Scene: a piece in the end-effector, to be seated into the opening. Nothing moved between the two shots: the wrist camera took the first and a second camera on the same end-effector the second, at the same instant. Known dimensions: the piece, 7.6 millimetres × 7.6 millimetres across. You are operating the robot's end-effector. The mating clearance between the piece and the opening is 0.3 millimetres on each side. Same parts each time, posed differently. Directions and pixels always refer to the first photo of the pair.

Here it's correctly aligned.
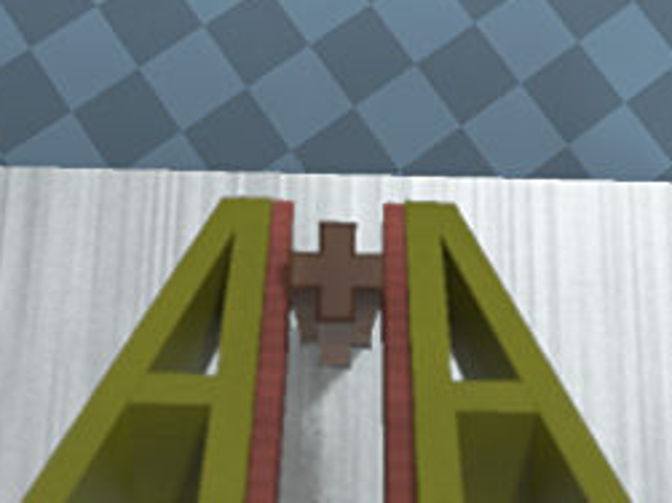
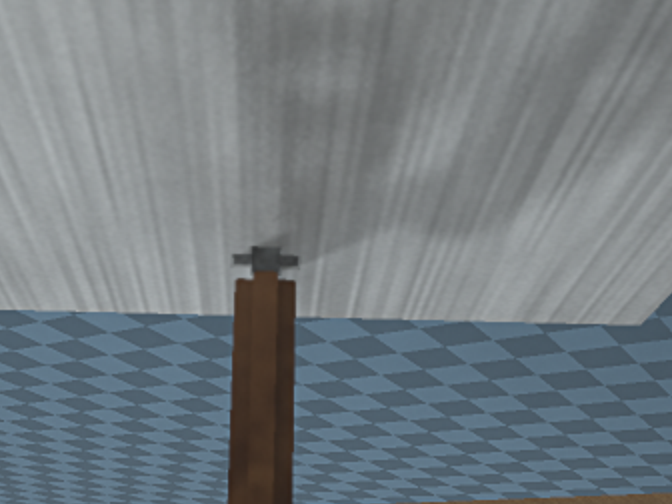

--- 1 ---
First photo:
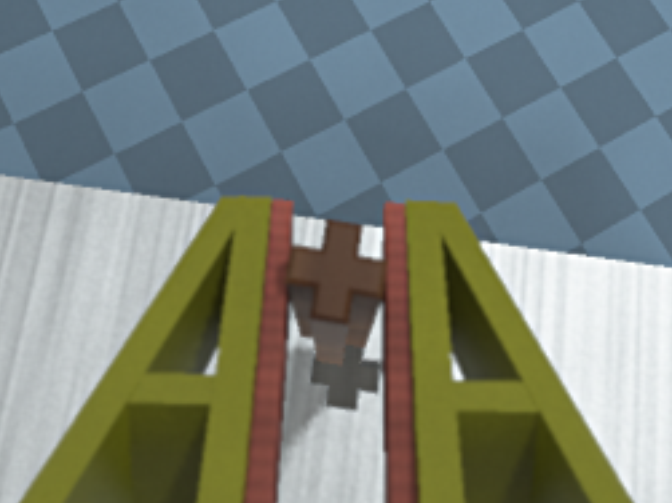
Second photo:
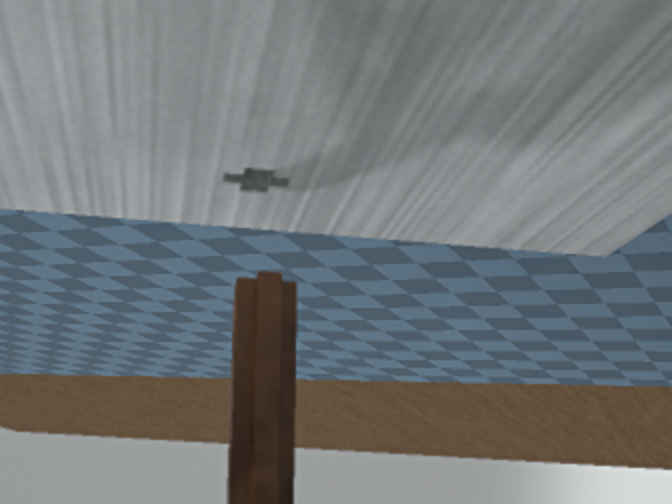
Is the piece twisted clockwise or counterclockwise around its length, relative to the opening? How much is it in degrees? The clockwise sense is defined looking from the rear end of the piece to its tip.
2 degrees clockwise

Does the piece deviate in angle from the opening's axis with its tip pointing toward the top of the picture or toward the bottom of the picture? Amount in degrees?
8 degrees up

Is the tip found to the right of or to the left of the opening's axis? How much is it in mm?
2 mm left

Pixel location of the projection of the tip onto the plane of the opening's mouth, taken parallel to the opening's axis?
[332, 351]

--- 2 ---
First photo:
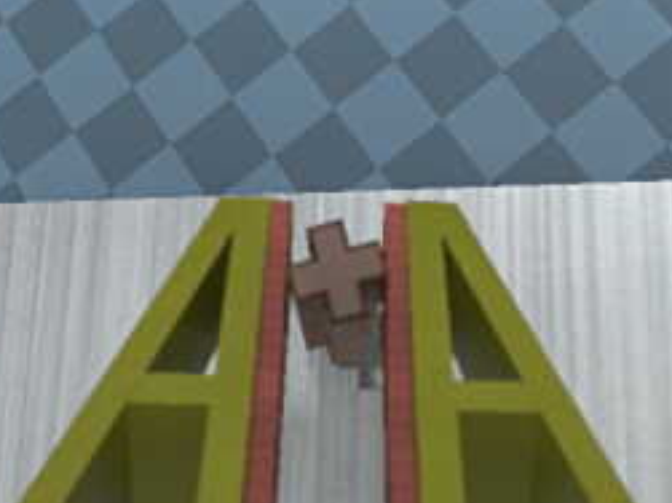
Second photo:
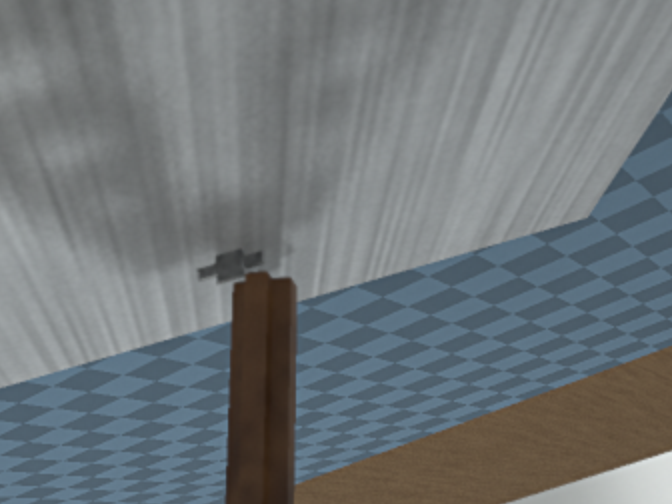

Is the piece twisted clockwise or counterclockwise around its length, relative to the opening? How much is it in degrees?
17 degrees counterclockwise

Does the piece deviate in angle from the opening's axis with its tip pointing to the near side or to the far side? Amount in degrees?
18 degrees to the far side

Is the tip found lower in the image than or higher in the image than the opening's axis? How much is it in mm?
1 mm higher

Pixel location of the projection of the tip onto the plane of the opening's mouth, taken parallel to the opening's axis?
[342, 331]

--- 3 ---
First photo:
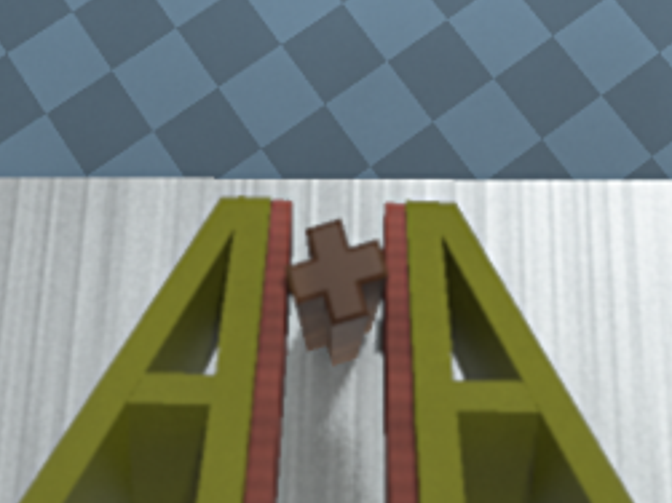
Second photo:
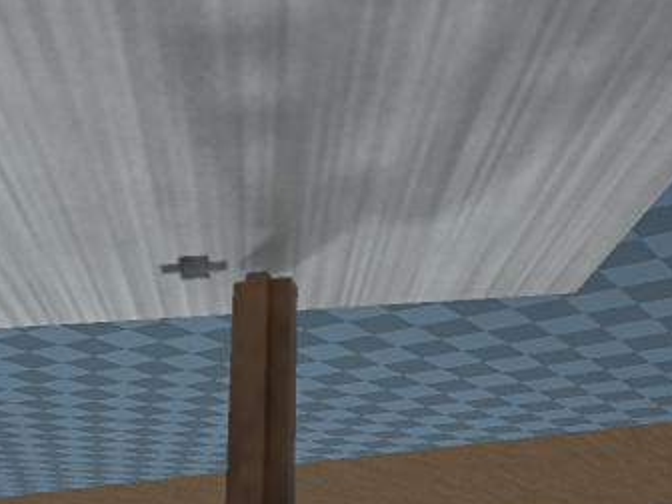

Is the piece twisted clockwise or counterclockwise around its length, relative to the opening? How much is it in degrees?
18 degrees counterclockwise

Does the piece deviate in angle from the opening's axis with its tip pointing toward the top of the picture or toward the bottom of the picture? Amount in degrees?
3 degrees up

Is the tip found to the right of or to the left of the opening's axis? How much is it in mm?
9 mm left

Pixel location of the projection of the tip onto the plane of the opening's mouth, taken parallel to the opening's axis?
[337, 332]
